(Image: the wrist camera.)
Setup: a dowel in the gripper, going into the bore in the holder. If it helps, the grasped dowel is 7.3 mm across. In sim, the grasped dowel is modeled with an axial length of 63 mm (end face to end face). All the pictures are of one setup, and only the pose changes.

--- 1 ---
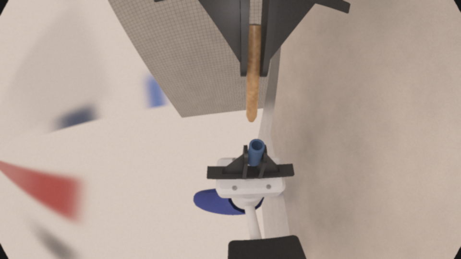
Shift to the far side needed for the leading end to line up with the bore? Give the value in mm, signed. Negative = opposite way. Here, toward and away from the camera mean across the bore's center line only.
-10.6
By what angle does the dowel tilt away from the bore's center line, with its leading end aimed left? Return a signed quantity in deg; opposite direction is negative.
-4.1
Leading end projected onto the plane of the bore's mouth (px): (249, 131)

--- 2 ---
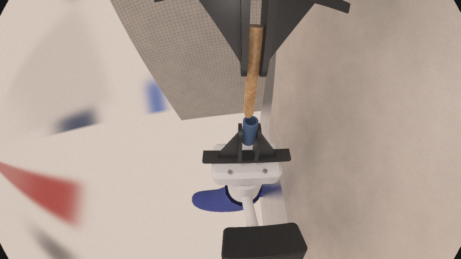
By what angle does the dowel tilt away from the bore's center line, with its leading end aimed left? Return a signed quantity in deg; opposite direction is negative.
0.0
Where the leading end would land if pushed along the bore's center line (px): (247, 120)

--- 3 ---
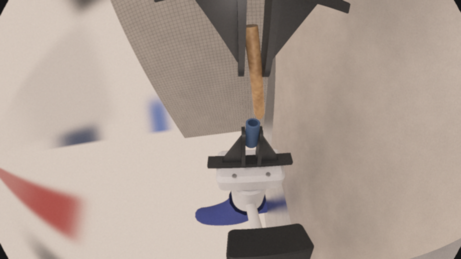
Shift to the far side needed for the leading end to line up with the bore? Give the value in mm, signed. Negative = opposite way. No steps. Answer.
7.4
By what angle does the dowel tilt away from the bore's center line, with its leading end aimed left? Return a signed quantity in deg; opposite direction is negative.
-7.4
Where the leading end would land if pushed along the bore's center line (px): (258, 129)

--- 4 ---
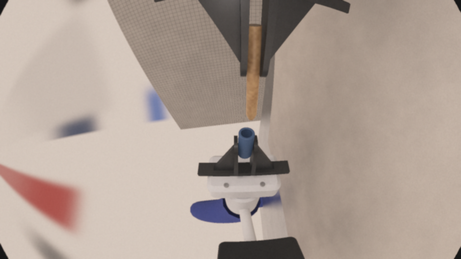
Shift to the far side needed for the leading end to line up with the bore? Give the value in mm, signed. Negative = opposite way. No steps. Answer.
-8.4
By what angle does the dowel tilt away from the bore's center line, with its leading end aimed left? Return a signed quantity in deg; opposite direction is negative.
-2.1
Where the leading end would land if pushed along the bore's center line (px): (250, 124)

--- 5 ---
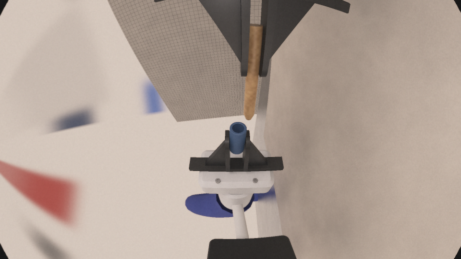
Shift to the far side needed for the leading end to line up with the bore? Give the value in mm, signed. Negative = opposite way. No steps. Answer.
-9.5
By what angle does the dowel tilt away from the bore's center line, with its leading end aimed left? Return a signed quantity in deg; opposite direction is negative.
-1.7
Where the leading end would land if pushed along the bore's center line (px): (248, 118)

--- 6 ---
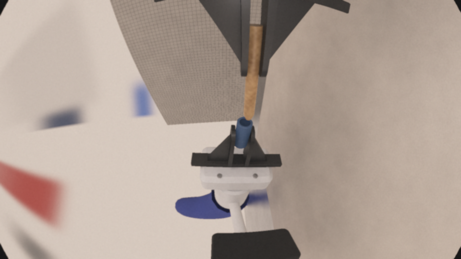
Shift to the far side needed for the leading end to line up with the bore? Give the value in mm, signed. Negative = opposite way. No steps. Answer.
-0.4
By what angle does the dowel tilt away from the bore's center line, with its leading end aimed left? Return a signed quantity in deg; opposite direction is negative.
-5.7
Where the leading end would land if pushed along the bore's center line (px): (247, 122)

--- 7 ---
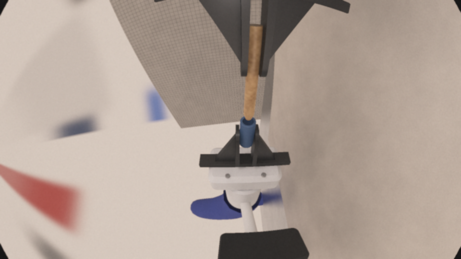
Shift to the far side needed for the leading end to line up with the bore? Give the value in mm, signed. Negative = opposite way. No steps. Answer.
0.0
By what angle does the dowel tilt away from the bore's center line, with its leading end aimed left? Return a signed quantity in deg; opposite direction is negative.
0.0
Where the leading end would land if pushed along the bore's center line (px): (248, 121)

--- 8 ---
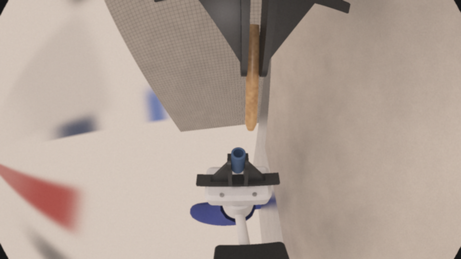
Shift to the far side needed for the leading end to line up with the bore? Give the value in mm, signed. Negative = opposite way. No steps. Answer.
0.5
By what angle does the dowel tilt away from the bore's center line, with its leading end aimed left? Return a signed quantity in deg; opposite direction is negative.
-2.8
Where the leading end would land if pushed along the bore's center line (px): (247, 154)
